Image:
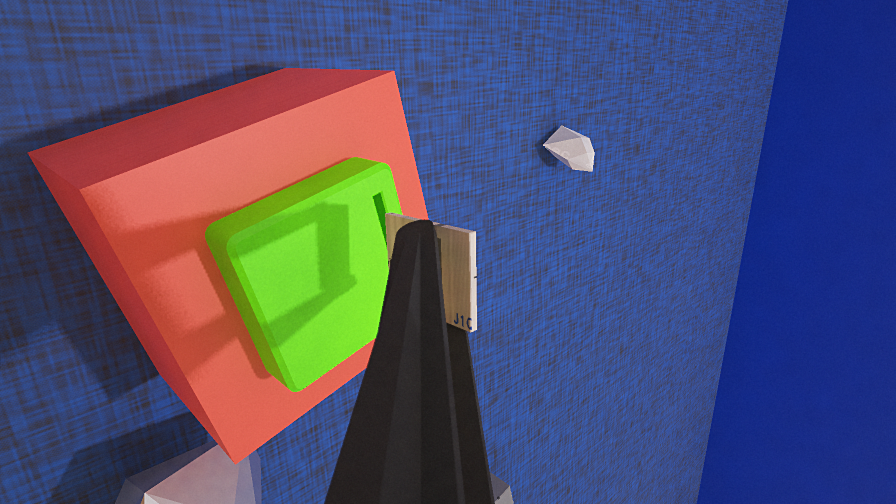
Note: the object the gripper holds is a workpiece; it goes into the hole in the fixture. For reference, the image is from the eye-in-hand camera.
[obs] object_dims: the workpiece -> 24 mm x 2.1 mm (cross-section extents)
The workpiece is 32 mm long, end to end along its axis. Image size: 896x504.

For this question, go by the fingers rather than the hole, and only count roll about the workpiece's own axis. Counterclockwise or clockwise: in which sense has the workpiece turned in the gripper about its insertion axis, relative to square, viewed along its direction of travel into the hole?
Clockwise

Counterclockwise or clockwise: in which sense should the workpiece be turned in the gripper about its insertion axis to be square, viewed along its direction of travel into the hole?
Counterclockwise

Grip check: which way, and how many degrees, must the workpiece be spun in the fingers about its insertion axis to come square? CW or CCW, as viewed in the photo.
CCW 21°

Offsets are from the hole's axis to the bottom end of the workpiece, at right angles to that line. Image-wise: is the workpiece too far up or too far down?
Too far down

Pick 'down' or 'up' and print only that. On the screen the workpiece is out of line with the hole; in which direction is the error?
down

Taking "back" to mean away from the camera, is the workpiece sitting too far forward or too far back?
too far forward

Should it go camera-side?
No.

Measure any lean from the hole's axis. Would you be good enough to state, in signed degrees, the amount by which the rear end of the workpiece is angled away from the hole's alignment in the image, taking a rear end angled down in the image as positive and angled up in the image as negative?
-3°

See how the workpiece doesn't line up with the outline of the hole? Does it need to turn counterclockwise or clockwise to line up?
counterclockwise

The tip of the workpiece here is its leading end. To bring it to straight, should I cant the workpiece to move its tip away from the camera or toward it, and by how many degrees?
Tip toward the camera, 3°
